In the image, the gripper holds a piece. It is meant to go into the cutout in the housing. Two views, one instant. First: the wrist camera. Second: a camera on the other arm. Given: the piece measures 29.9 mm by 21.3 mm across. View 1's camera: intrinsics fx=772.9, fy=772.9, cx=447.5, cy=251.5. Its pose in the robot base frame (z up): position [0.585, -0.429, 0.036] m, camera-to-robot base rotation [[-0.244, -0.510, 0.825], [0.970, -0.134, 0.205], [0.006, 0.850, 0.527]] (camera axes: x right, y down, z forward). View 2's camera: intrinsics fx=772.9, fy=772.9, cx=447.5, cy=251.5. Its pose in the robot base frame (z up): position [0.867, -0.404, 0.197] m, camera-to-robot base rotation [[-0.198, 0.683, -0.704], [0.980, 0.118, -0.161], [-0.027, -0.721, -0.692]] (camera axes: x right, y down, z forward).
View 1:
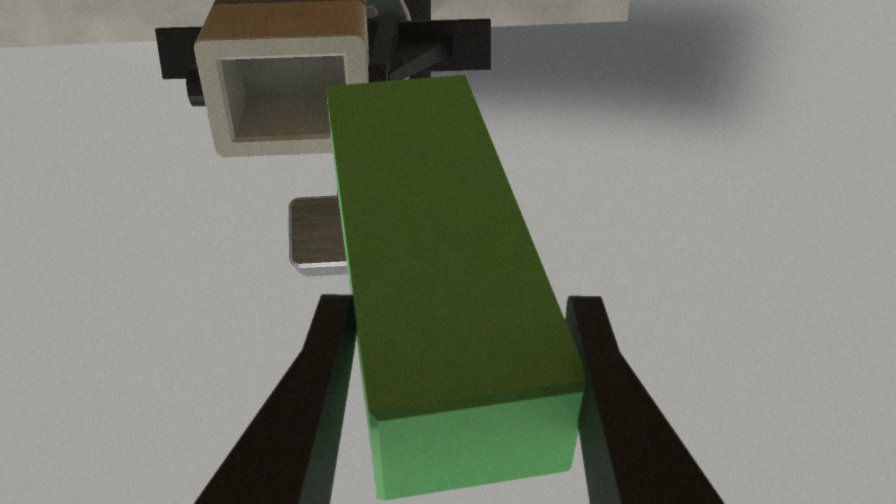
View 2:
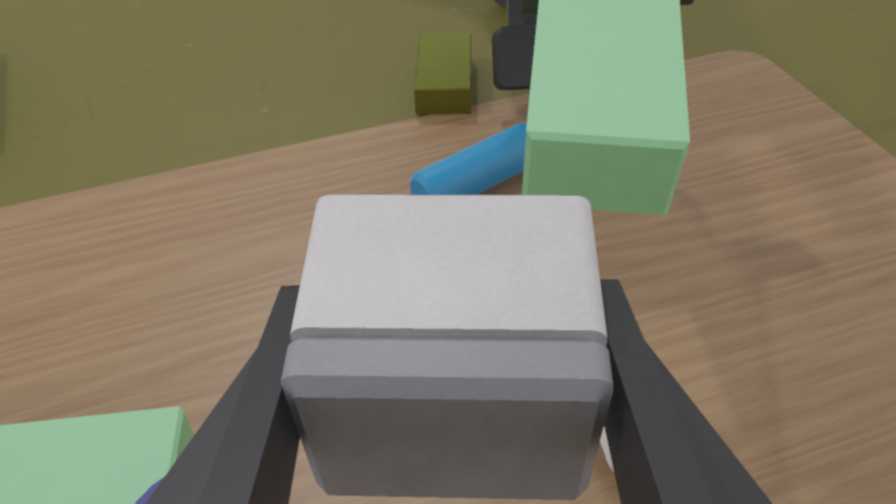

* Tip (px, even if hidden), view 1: (397, 120)
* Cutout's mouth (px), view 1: (287, 99)
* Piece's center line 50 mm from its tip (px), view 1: (435, 271)
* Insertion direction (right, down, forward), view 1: [-0.08, -0.60, 0.80]
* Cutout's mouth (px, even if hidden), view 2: (454, 264)
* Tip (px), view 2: (599, 178)
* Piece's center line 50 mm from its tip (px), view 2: (603, 18)
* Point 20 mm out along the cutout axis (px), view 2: (457, 180)
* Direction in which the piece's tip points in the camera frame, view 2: [-0.13, 0.80, -0.58]
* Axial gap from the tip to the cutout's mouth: 28.2 mm
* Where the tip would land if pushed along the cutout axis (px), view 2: (615, 292)
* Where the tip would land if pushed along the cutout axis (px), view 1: (393, 69)

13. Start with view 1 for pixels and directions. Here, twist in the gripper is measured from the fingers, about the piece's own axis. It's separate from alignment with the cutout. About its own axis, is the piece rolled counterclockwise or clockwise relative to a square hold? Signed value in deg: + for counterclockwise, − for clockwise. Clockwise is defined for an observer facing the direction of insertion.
-1

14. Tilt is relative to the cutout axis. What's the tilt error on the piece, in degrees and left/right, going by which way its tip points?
6° left

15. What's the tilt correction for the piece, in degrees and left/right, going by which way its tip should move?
6° right

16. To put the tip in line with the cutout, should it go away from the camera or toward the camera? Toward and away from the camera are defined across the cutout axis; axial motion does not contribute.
Away

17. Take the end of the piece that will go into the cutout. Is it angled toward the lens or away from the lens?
Toward the lens

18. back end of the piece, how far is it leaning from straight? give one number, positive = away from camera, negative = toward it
+4°

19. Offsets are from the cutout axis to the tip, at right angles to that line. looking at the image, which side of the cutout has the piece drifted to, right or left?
right

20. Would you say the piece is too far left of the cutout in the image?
No

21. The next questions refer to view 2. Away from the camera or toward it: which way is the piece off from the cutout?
away
